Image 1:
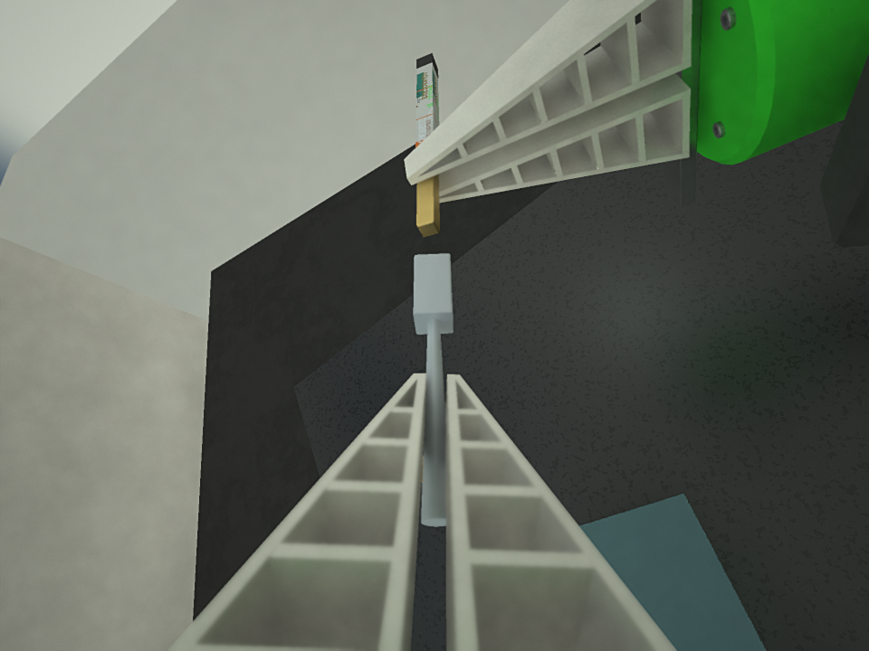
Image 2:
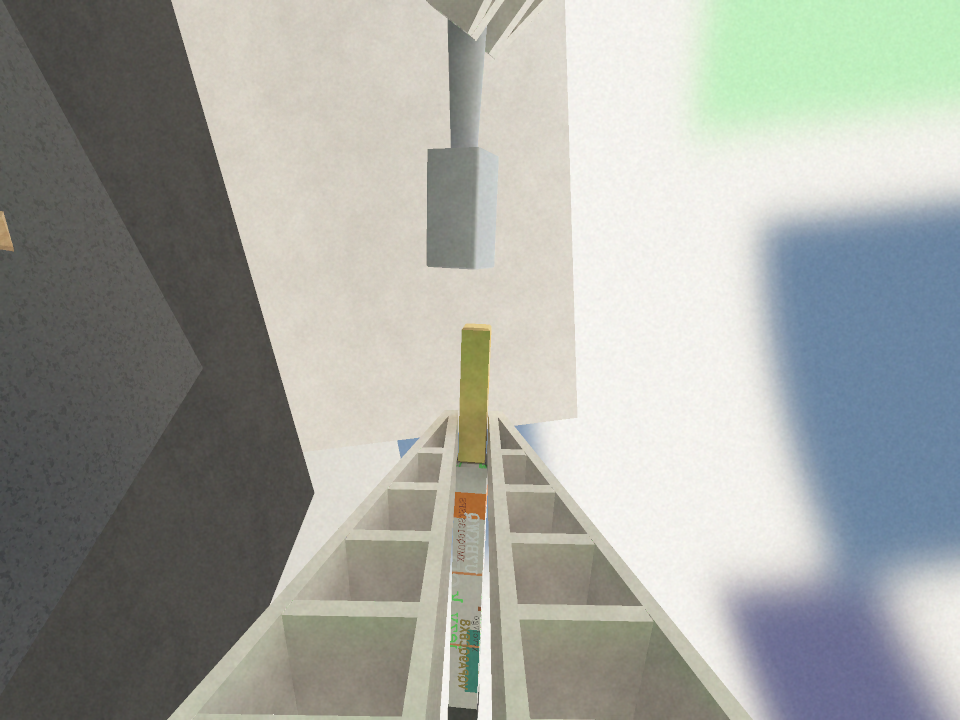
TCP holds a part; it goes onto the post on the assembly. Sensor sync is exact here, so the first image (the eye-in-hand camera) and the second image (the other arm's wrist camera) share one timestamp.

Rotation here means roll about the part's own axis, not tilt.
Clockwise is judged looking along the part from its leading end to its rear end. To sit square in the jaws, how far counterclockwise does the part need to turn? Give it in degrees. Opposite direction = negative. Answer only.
3
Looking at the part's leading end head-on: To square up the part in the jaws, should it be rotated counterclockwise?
Yes
